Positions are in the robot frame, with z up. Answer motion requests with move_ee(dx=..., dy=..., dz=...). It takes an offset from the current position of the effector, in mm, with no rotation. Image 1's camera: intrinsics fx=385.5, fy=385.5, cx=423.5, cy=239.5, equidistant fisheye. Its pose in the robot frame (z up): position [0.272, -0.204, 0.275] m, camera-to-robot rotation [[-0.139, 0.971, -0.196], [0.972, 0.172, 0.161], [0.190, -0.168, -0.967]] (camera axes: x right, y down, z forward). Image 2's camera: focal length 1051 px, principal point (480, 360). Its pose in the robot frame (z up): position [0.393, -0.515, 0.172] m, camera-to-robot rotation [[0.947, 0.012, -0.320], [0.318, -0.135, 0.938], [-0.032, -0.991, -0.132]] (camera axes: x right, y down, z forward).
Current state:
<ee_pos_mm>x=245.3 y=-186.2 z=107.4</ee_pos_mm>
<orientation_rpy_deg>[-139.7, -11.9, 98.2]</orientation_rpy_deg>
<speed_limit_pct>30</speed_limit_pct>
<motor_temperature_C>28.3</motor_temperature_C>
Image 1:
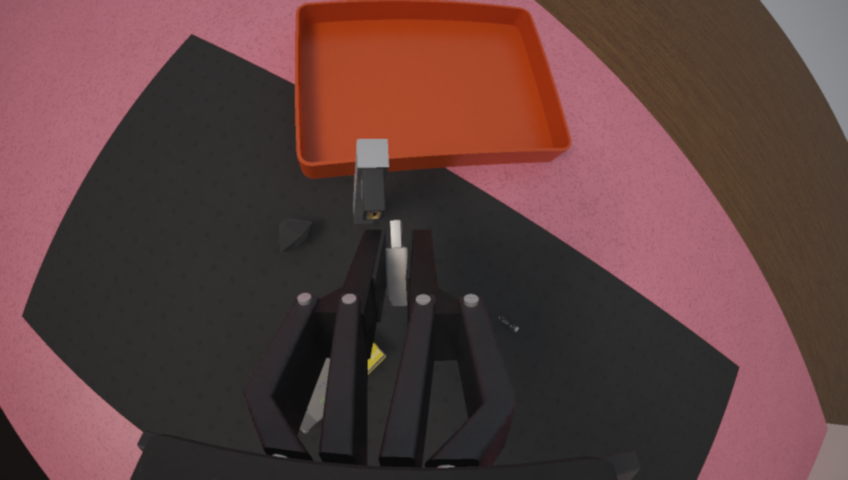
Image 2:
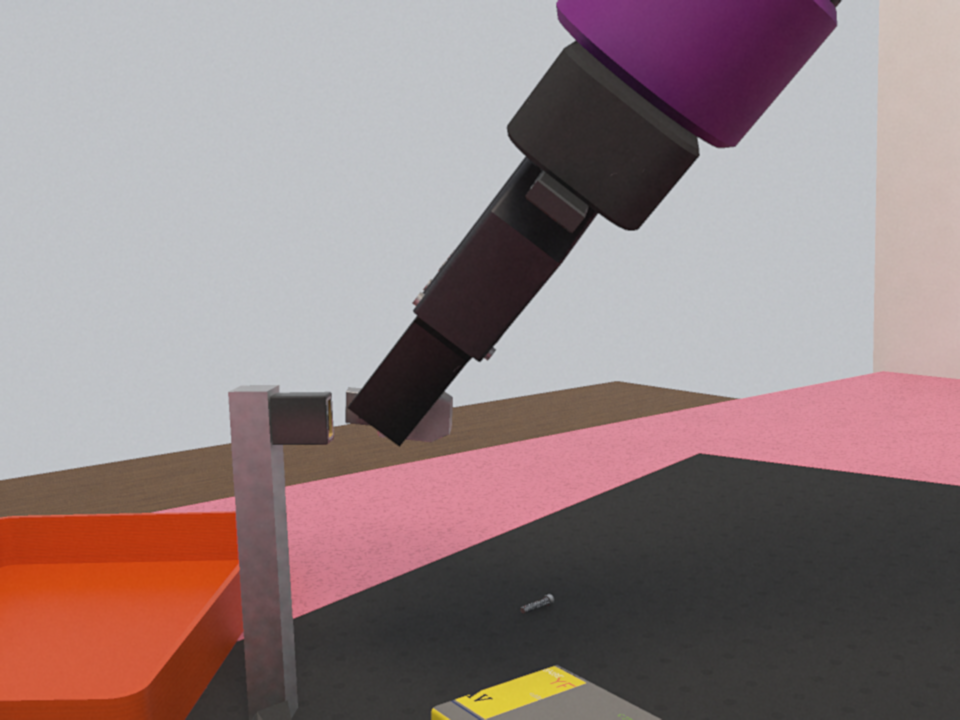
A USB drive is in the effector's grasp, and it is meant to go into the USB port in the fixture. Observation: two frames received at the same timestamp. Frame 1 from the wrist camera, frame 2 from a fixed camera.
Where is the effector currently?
x=245.3 y=-186.2 z=107.4

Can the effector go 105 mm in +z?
move_ee(dx=0.0, dy=0.0, dz=105.0)
